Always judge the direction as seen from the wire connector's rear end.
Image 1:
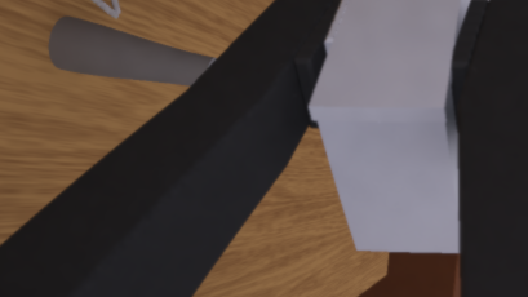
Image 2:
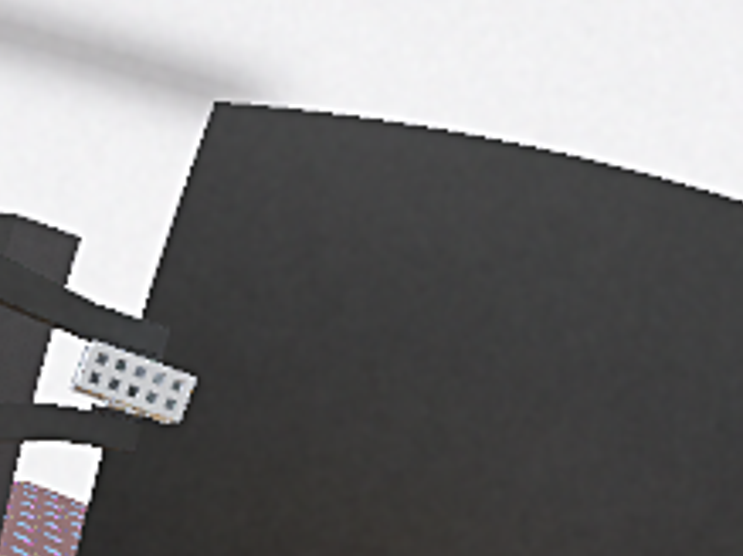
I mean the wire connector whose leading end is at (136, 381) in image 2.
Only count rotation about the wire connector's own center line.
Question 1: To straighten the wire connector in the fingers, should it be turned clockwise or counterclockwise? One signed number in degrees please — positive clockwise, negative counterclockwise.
4
